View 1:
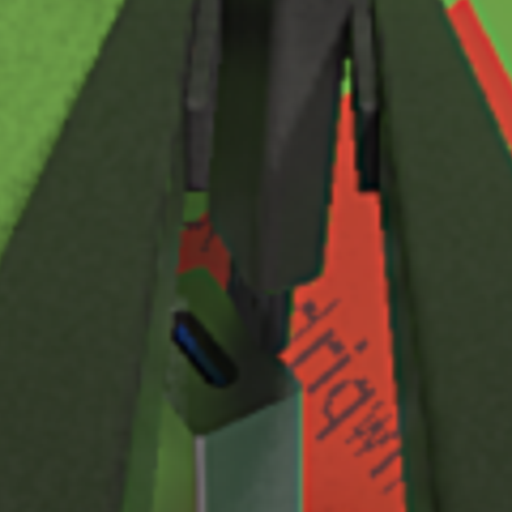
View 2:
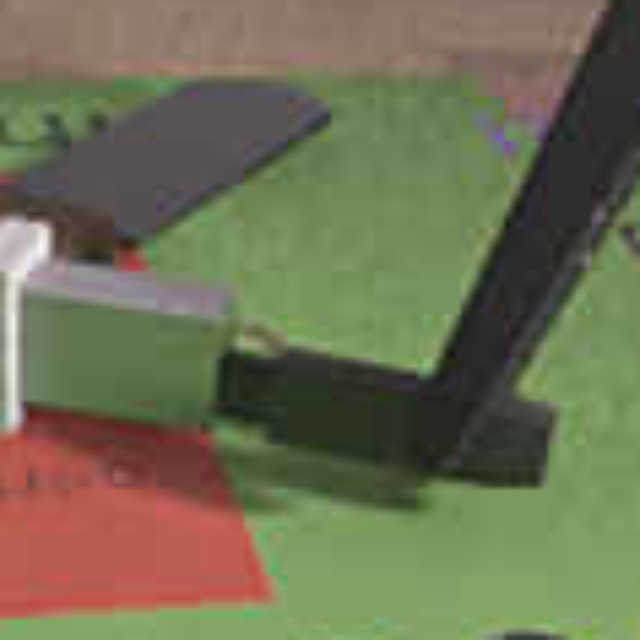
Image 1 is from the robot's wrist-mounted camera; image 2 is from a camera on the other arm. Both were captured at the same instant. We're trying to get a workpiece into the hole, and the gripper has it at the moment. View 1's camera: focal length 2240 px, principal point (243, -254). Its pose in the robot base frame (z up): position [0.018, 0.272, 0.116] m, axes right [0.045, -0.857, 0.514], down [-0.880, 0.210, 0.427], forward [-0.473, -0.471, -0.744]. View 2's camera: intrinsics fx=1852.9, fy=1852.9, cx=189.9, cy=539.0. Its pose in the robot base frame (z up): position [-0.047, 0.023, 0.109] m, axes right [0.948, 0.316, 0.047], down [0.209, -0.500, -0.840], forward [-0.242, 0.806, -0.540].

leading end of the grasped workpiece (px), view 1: (257, 319)
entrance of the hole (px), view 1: (200, 348)
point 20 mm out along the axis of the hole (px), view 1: (193, 136)
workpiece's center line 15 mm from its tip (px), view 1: (271, 158)
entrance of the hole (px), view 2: (225, 361)
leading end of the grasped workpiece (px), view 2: (217, 381)
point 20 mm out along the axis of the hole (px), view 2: (396, 388)
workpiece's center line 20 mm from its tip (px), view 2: (388, 416)
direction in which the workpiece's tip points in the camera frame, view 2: [-0.94, -0.22, 0.26]
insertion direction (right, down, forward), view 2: [-0.97, -0.17, 0.19]
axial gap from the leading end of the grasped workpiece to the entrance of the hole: 0.3 mm
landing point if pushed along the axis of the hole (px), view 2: (215, 380)
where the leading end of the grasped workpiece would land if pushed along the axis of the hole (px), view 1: (257, 322)
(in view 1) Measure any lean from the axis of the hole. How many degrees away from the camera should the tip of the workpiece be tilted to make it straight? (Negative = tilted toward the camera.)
2°
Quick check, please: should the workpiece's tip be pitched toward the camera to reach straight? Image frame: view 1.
No
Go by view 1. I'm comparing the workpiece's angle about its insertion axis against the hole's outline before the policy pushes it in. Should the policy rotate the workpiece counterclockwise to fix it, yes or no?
Yes.
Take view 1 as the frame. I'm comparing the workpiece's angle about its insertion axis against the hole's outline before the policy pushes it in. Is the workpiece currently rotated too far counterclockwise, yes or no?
No.
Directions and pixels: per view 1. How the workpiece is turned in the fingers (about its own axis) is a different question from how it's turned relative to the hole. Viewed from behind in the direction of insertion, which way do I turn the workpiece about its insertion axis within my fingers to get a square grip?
Clockwise
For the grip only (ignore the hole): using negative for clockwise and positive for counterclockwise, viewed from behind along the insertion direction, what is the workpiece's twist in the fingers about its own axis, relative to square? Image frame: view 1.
24°
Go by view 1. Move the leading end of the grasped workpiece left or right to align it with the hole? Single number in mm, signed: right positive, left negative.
-4.3
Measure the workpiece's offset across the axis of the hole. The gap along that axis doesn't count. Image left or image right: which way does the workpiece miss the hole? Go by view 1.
Image right
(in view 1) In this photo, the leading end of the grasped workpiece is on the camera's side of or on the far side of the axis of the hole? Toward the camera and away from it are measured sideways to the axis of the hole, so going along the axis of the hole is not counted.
far side
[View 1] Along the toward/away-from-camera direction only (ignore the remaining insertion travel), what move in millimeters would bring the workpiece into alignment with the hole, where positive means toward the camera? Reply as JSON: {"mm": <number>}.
{"mm": 2.5}
